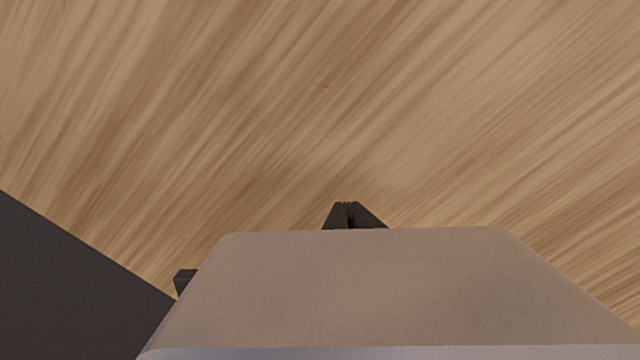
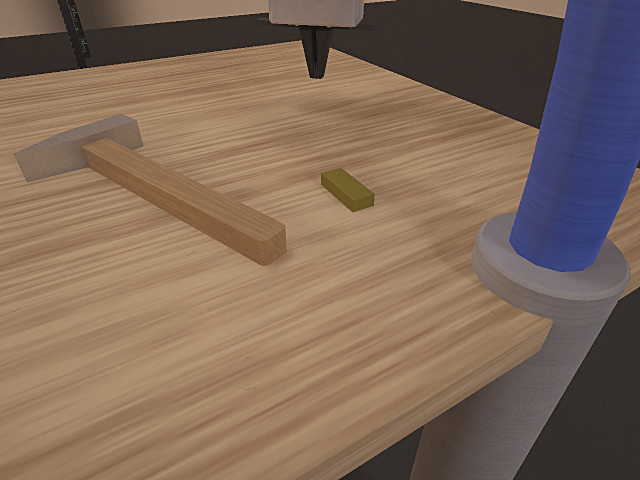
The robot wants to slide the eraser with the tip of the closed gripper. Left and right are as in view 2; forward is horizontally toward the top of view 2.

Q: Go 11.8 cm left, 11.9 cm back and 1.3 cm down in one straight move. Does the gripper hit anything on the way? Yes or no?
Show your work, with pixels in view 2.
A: Path of the gripper's tip: [317, 77] to [194, 127]
Height above the table: 3.9 cm to 2.5 cm
Nothing is in the way.
Answer: No
